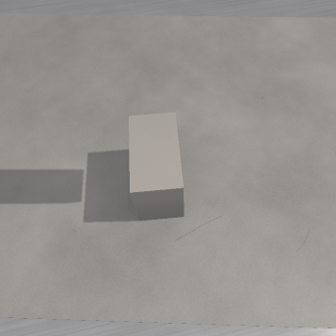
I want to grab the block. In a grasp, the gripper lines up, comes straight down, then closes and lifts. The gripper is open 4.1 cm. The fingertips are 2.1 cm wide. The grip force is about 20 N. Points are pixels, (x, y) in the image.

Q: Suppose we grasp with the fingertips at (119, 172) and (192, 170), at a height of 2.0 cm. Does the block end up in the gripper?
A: Yes.
